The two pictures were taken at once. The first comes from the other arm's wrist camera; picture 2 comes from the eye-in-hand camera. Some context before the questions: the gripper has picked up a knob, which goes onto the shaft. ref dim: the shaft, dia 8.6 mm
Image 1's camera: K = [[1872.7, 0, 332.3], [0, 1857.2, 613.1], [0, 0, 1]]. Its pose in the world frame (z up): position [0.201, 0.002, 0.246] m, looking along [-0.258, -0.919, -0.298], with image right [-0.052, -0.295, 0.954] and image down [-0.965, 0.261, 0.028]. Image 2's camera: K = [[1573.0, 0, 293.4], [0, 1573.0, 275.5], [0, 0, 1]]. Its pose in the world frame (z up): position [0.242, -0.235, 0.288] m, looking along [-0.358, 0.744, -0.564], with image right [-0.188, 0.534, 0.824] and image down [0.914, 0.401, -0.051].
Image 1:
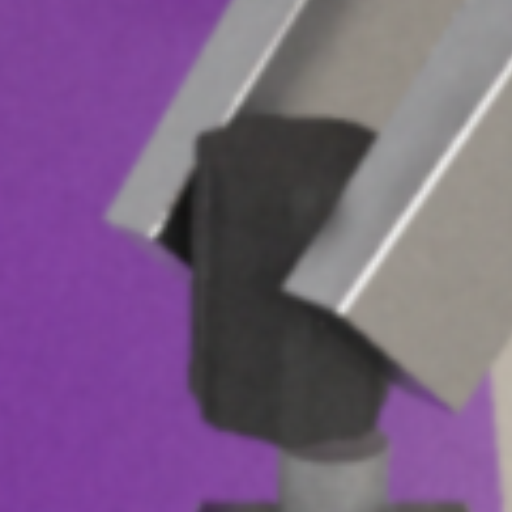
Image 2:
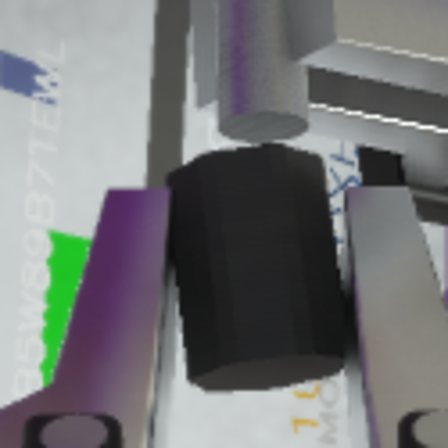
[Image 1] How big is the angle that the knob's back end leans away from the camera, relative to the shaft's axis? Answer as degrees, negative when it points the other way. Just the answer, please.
-4

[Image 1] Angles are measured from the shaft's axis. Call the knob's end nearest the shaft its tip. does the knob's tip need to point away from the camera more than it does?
no

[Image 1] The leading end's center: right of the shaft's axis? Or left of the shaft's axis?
left

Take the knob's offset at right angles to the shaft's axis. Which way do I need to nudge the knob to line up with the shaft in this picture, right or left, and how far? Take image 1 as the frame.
Right, 3.3 mm

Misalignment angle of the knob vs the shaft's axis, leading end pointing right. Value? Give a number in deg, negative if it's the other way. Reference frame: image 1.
-4

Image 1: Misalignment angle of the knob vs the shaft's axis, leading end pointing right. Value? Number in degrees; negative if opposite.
-4

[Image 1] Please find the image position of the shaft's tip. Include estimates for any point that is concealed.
(333, 440)

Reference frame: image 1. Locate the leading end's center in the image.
(288, 402)

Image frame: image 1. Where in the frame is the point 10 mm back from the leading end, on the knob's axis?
(296, 279)

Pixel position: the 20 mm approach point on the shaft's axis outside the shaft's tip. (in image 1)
(333, 185)

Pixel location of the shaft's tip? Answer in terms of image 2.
(263, 127)

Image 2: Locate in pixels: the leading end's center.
(244, 170)

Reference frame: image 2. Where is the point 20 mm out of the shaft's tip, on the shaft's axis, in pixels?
(270, 336)

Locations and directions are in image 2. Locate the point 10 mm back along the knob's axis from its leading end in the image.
(257, 271)

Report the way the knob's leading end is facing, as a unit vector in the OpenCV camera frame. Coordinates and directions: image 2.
[-0.13, -0.96, 0.25]

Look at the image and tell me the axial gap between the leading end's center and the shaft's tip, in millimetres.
3.3 mm

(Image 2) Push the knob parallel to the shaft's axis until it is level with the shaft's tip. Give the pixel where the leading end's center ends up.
(243, 138)

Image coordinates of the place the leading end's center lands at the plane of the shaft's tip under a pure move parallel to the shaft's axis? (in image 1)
(289, 441)
